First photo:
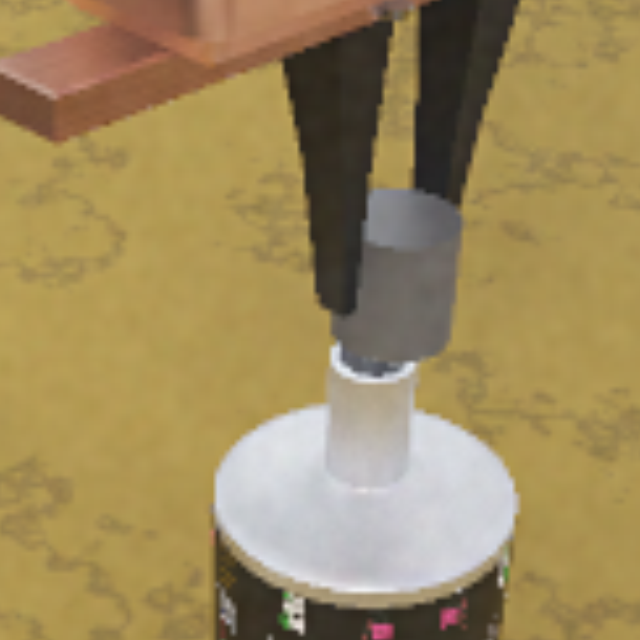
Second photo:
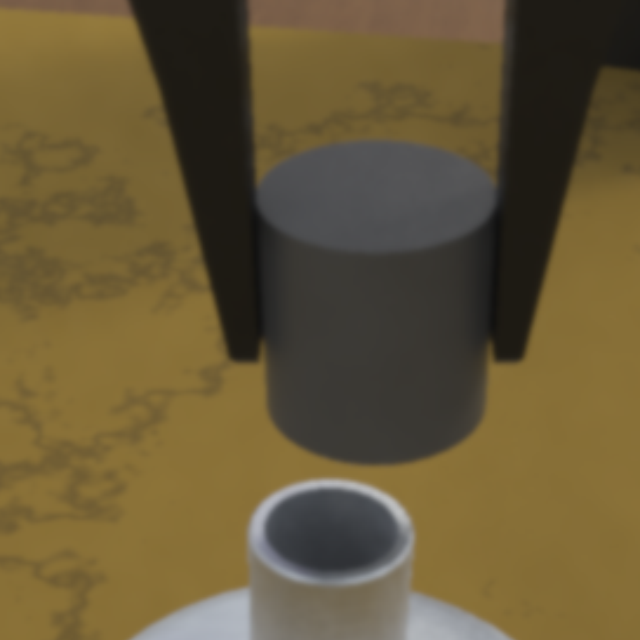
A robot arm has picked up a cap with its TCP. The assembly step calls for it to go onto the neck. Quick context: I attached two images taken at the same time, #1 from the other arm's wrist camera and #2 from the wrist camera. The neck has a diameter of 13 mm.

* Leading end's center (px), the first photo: (390, 332)
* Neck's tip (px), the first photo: (373, 356)
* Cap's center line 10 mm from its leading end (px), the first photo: (395, 270)
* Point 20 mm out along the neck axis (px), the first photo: (381, 238)
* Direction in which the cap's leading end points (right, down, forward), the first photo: [-0.03, 0.80, 0.59]
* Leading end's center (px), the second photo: (376, 401)
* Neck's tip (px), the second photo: (331, 528)
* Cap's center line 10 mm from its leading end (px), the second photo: (376, 291)
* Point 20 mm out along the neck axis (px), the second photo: (337, 308)
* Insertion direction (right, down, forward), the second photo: [-0.04, 0.81, 0.58]
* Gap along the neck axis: 8.3 mm
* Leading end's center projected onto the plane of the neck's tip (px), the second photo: (372, 486)
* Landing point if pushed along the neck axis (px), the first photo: (387, 380)
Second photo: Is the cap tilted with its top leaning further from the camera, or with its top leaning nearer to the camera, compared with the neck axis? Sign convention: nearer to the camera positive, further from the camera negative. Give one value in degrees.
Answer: 0.9
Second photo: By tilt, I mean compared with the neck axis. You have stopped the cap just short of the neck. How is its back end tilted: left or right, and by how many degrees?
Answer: Left, 2.2°
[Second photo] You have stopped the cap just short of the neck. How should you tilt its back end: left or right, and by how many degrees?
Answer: Right, 2.2°
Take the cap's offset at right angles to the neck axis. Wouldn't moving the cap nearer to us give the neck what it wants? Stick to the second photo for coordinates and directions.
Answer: Yes
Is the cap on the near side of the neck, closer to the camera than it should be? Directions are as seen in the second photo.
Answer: No
